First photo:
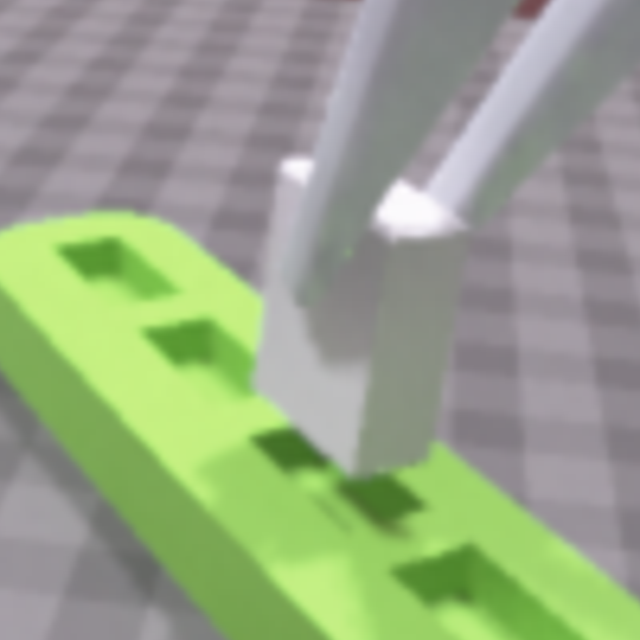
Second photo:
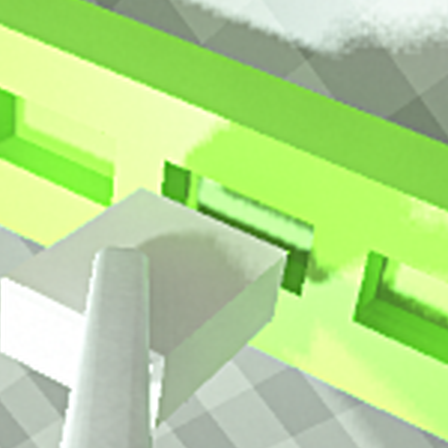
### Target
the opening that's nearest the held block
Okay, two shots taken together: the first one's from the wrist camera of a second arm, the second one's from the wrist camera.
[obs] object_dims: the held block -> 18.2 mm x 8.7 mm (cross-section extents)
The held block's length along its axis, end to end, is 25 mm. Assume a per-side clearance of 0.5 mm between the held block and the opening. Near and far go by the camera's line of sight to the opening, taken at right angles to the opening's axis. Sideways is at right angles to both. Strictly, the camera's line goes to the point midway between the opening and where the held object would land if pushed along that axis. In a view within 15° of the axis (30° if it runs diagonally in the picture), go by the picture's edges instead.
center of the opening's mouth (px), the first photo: x=335, y=470
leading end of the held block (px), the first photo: x=337, y=429
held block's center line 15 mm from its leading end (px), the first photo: x=358, y=286
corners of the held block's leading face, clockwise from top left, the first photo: x=261, y=396, x=323, y=385, x=417, y=465, x=353, y=479
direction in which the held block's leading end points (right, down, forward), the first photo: [-0.16, 0.88, 0.44]
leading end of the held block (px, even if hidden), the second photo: x=210, y=250
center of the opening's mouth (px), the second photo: x=232, y=228
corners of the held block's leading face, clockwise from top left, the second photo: x=149, y=192, x=283, y=252, x=271, y=308, x=142, y=248
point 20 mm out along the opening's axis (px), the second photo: x=128, y=316
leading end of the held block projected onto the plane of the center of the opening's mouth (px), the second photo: x=233, y=230
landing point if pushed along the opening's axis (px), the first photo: x=333, y=472
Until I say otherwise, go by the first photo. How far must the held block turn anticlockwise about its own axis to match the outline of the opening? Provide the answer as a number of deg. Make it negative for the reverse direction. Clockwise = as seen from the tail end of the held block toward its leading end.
0
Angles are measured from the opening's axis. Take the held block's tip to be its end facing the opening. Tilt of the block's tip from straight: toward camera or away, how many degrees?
Toward, 2°
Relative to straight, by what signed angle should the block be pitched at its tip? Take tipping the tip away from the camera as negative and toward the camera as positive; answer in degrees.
-2°
